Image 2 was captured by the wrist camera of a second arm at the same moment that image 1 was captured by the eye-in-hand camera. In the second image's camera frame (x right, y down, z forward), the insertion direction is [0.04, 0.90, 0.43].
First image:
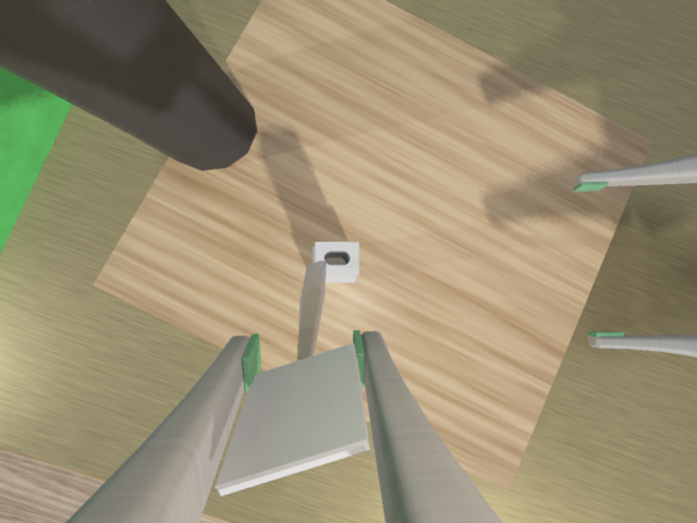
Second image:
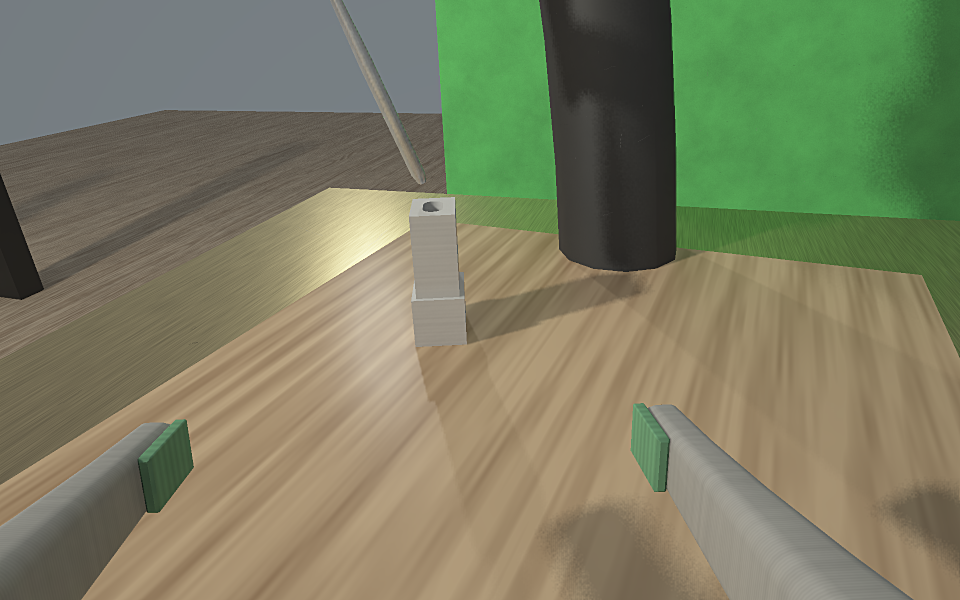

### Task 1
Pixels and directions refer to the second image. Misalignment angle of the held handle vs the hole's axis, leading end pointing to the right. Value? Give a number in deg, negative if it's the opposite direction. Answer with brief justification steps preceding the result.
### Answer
Leading end at [422, 182]
50 mm back along its center line: [367, 66]
If it were straight, that would be at [412, 56]
The difference has a component of 45.8 px to the left
At about 2.57 px/mm, that's 45.8 / 2.57 = 17.8 mm
Its upper end leans asin(17.8 / 50) = 21° that way, so its leading end points to the right
Answer: 21
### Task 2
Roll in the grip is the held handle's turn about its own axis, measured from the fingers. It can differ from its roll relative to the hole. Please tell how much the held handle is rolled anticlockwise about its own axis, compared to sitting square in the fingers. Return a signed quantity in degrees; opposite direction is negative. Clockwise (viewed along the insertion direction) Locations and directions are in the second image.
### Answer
17
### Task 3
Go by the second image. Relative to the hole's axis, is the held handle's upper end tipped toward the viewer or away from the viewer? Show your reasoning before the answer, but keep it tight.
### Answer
If it were straight, the held handle would be seen about 75° from end-on
It's seen about 79° from end-on
Its upper end leans 79 - 75 = 4° away from the viewer, so its leading end points toward the viewer
Answer: Away
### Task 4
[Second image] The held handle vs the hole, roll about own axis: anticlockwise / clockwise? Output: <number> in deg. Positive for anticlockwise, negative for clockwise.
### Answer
20
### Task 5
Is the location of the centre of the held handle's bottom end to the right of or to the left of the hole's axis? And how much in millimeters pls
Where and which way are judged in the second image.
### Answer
Left, 3.7 mm
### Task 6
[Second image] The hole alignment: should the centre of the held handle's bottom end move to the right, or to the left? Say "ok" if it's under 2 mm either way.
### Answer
Right
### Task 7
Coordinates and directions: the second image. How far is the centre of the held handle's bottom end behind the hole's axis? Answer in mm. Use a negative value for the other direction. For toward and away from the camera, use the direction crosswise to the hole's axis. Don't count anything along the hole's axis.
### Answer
11.8
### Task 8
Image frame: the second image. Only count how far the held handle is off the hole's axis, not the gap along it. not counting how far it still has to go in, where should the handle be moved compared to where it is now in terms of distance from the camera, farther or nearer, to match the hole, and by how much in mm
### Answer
nearer, 11.8 mm
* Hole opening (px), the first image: [337, 258]
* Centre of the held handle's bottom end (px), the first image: [316, 264]
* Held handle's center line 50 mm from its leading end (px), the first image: [312, 296]
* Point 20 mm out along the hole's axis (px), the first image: [339, 253]
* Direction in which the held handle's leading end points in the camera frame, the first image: [-0.05, -0.26, 0.96]
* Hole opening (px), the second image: [432, 206]
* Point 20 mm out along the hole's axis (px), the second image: [429, 157]
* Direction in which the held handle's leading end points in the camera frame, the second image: [0.39, 0.83, 0.39]
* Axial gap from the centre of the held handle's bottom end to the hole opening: 7.2 mm
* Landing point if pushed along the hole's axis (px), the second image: [423, 198]
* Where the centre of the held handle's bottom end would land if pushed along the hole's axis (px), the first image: [316, 265]
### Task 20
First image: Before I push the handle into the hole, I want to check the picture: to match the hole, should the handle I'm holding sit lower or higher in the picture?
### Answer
higher
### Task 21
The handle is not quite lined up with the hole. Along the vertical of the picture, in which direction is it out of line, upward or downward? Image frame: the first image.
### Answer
Downward
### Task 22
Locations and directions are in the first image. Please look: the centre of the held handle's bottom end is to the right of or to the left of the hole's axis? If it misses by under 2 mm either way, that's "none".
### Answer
Left
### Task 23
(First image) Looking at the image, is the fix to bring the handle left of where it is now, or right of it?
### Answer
The fix is to bring it right.
